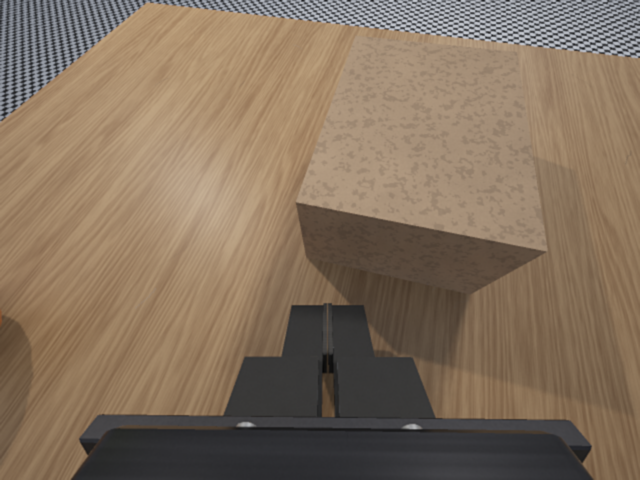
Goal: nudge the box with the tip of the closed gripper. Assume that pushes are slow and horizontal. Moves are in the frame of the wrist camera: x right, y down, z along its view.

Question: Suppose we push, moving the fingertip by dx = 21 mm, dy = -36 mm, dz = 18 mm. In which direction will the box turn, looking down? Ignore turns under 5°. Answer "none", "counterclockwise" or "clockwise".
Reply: none
